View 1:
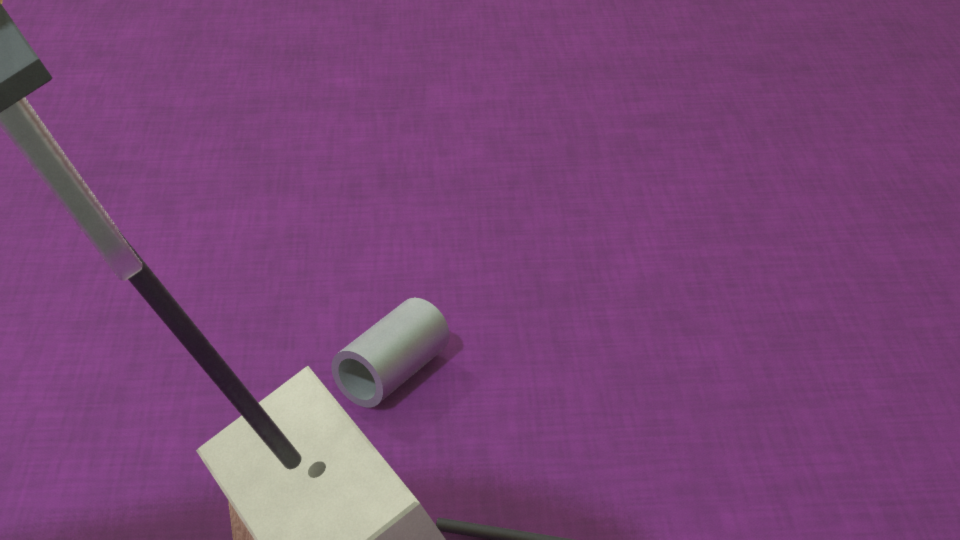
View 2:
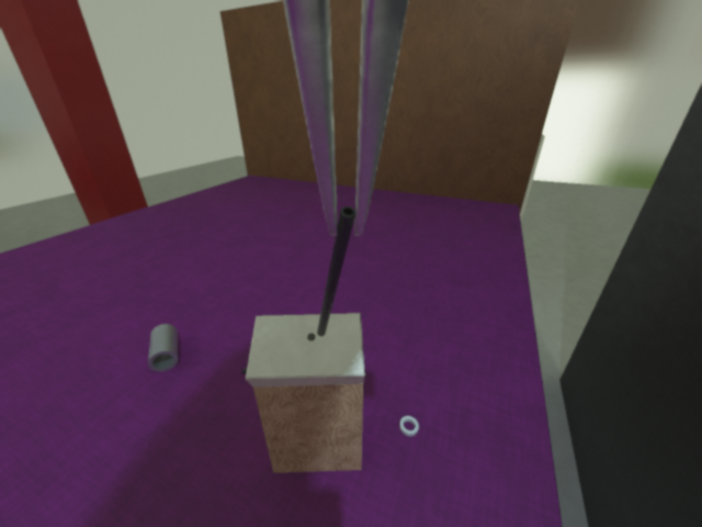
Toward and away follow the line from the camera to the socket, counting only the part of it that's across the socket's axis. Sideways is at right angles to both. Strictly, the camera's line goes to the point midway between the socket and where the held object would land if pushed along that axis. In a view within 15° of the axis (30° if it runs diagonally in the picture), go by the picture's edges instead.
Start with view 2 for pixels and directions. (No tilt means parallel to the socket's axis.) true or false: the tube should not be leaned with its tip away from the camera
true
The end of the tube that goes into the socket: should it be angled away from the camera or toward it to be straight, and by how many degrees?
Toward the camera, 3°
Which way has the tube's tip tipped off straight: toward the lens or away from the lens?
Away from the lens, by 3°.
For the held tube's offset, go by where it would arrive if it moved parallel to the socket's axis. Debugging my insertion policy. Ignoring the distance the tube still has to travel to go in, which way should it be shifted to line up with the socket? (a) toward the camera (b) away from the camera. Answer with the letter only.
b
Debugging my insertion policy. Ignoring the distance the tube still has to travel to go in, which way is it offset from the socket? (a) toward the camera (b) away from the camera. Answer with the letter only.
a
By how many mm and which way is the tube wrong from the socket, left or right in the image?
7.6 mm right
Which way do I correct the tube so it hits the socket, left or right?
left
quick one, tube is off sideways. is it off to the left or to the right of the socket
to the right
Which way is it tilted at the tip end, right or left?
left
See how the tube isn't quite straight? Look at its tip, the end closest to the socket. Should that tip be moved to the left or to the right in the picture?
Right
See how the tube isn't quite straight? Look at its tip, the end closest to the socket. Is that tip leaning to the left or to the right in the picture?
Left
